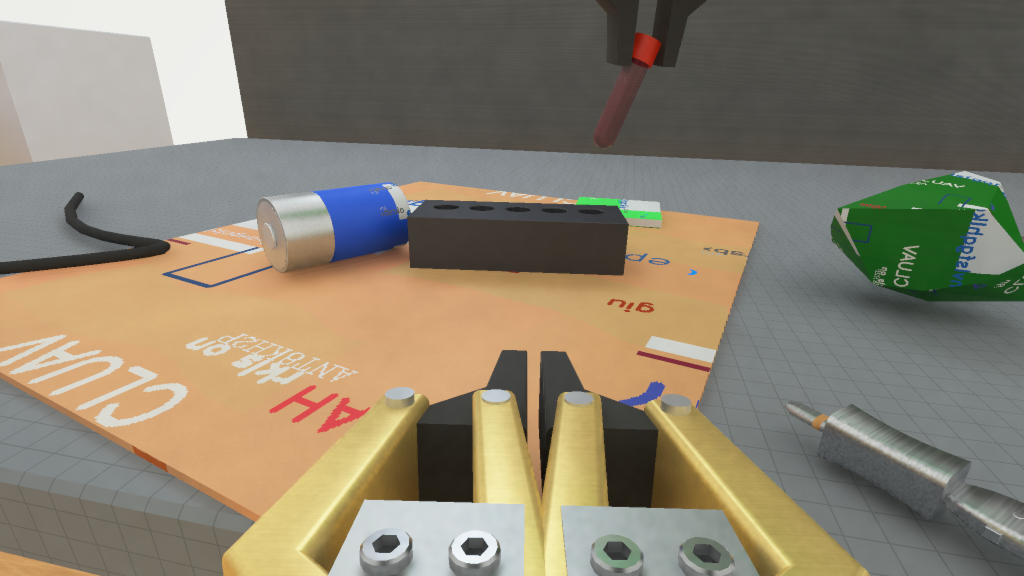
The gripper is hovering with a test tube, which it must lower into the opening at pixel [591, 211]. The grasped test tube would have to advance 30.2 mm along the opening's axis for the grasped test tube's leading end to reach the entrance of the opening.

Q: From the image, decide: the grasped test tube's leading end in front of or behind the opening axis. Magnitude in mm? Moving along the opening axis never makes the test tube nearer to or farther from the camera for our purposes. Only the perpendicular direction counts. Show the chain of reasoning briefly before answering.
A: Tip at (599,147), opening at (591,211)
Gap along the axis ≈ 30.2 mm
Pushed straight in, it lands at (594,214)
Its miss has a component of 3.3 px toward the viewer
Scale that way ≈ 0.47 px/mm
Offset = 3.3 / 0.47 = 7.0 mm
Answer: In front, 7.0 mm
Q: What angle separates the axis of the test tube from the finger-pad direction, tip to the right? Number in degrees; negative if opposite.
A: -21
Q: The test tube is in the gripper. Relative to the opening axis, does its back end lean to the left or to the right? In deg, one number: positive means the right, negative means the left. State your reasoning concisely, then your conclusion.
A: Tip at (599,147)
30 mm back along its center line: (630,79)
If it were straight, that would be at (605,73)
The difference has a component of 25.1 px to the right
At about 2.41 px/mm, that's 25.1 / 2.41 = 10.4 mm
Its back end leans asin(10.4 / 30) = 20° that way, so its tip points to the left
Answer: 20
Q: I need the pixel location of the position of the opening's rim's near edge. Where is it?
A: (590,214)
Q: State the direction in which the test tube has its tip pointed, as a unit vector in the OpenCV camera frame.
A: [-0.38, 0.88, 0.29]
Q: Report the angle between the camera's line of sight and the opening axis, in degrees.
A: 77 degrees
